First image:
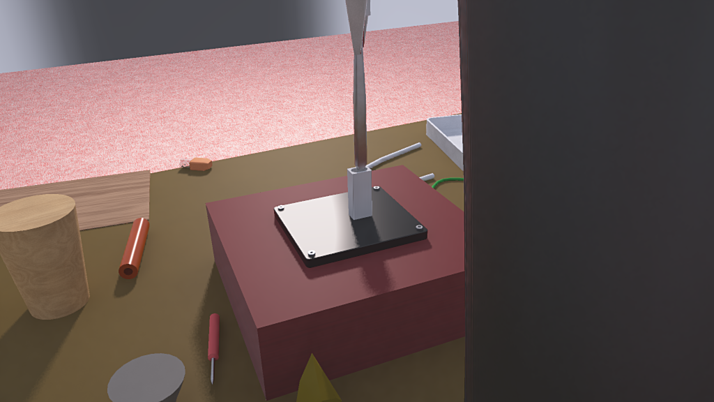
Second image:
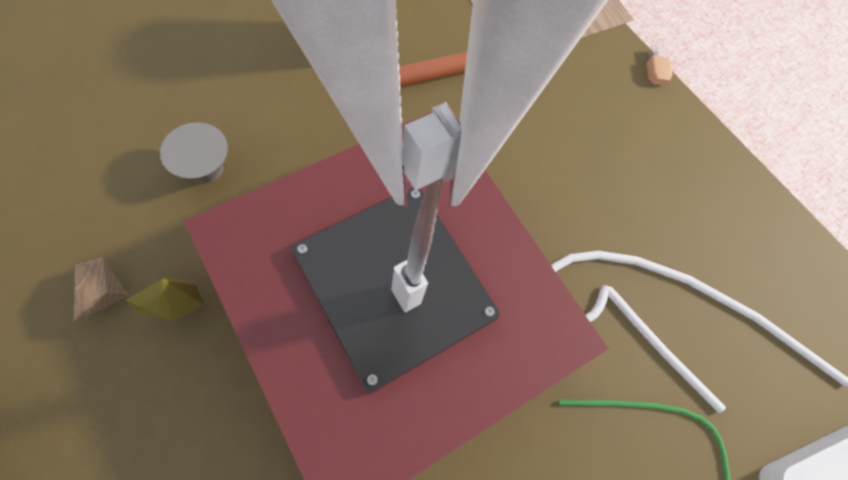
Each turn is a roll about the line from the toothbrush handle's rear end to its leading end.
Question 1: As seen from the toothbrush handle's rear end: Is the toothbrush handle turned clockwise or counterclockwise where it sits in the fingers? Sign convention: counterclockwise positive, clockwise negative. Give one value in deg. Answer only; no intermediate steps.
+31

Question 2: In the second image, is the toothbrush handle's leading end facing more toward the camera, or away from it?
Away

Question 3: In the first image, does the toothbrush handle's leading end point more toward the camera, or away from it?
Away

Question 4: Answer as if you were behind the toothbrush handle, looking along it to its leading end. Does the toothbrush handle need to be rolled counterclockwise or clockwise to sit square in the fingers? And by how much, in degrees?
31 degrees clockwise

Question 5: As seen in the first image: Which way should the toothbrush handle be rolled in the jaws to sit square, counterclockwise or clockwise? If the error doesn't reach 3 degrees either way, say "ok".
Clockwise

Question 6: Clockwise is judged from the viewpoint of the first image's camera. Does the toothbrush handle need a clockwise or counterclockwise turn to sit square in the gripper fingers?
Clockwise
